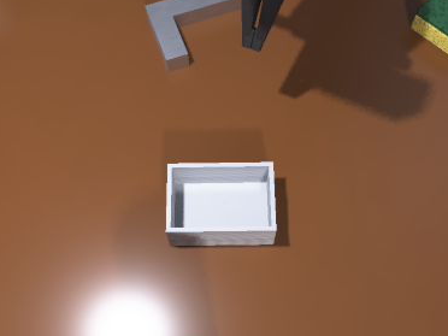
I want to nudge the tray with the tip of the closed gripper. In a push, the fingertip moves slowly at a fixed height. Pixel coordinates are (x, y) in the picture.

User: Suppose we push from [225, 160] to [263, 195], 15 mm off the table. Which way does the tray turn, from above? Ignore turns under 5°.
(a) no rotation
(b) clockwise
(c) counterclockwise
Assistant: b
